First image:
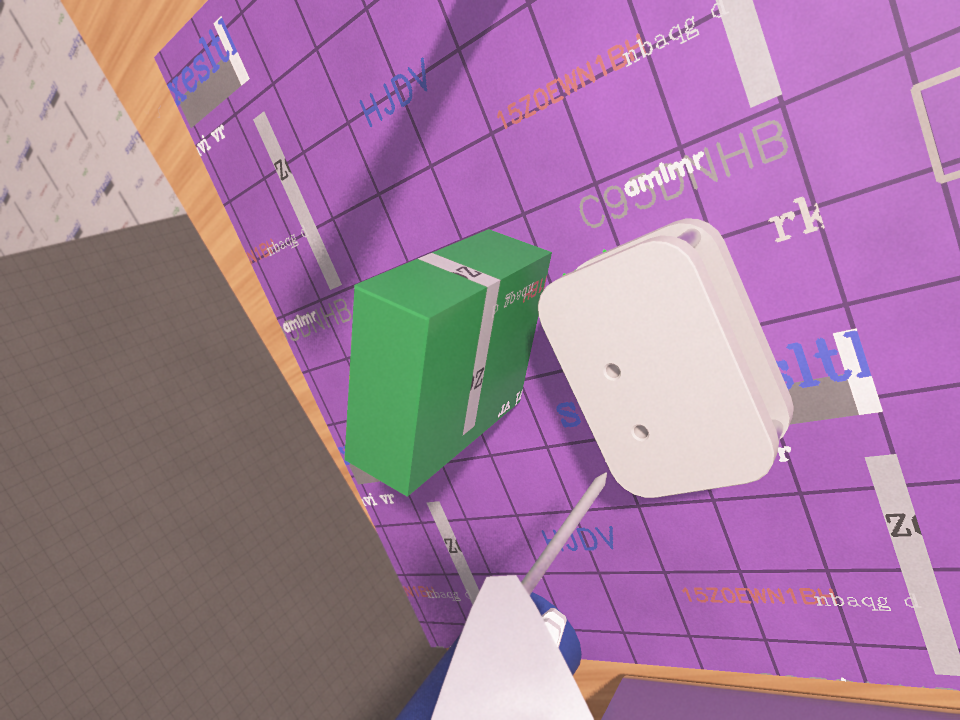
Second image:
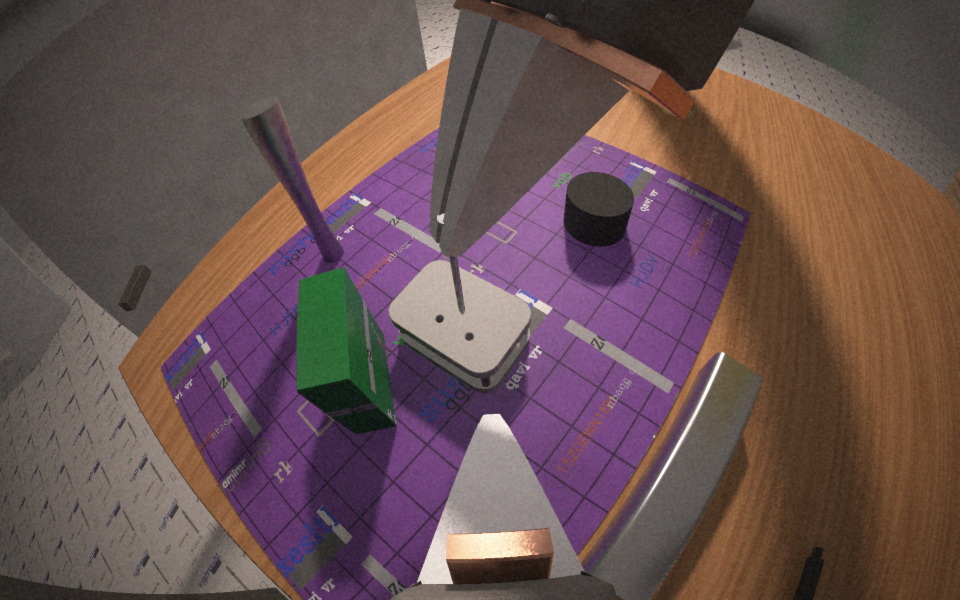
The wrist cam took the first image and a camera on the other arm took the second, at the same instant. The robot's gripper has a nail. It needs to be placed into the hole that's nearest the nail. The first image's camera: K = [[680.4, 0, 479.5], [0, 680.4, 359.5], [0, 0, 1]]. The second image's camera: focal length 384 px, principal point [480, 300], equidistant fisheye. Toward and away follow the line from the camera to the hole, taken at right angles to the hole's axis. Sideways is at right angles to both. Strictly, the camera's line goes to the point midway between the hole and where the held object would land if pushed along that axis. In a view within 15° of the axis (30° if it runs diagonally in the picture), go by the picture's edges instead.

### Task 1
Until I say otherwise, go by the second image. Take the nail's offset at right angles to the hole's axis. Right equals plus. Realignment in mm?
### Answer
0.6 mm

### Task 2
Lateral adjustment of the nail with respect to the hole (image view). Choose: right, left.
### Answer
Right

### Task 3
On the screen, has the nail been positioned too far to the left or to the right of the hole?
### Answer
It has been positioned too far to the left.

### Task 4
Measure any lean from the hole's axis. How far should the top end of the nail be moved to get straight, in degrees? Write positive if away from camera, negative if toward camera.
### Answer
+2°

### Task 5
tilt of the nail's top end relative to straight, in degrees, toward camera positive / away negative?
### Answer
+2°

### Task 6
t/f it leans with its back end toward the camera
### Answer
true

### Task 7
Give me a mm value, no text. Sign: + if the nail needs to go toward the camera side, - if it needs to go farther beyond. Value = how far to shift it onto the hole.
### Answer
-0.7

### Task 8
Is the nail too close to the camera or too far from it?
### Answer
Too close

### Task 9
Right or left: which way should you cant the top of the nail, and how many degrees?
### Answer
Left, 2 degrees

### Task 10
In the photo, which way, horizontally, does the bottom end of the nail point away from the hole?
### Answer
Left

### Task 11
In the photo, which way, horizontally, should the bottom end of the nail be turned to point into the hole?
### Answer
Right
